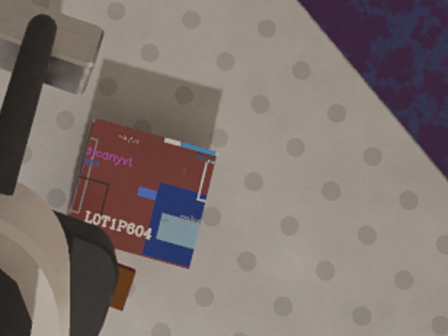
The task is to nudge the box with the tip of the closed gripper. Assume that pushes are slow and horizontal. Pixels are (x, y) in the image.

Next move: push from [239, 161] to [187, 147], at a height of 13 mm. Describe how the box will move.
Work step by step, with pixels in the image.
In the image, it goes mostly left.
The center of mass is at [139, 190].
The push's line passes above the center of mass.
Pushing left, above the center of mass, turns it counterclockwise.
Answer: It slides, and turns counterclockwise by about 20° (seen from above).
